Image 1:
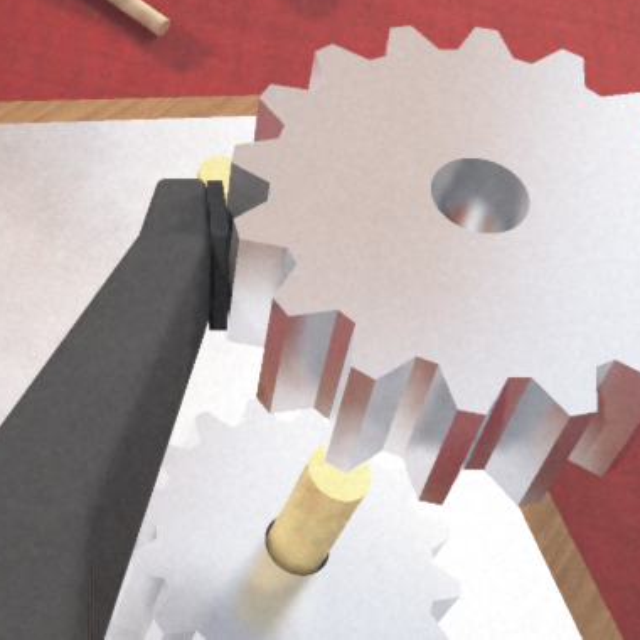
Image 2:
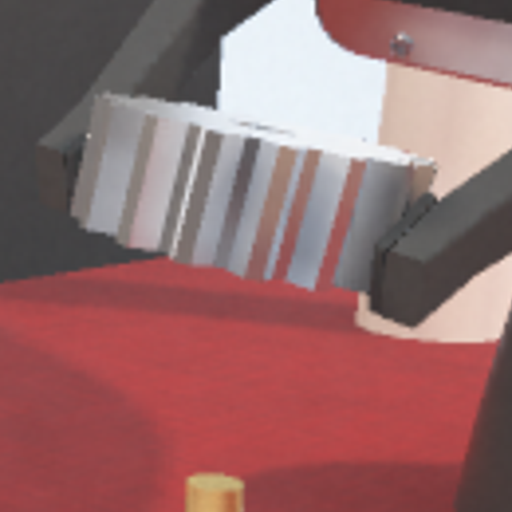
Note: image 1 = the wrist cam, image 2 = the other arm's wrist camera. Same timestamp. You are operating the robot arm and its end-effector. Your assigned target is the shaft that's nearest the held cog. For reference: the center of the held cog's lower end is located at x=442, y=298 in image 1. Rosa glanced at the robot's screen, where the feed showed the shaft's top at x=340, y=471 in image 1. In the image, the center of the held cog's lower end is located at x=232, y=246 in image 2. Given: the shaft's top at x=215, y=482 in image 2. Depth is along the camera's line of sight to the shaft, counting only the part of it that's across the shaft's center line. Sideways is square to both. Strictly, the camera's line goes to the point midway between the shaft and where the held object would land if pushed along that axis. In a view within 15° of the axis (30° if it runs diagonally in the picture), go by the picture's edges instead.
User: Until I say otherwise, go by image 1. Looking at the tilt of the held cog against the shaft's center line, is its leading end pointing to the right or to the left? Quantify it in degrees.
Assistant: 6° right
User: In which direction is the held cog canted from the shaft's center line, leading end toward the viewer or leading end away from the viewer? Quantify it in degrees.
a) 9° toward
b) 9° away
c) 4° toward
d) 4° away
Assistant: b
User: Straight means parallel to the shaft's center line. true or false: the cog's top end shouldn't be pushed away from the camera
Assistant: false
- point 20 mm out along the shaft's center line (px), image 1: x=384, y=396
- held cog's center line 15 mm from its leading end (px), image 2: x=255, y=158
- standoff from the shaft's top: 42 mm
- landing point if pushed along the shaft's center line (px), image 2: x=215, y=482
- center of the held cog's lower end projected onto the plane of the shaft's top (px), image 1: x=340, y=471
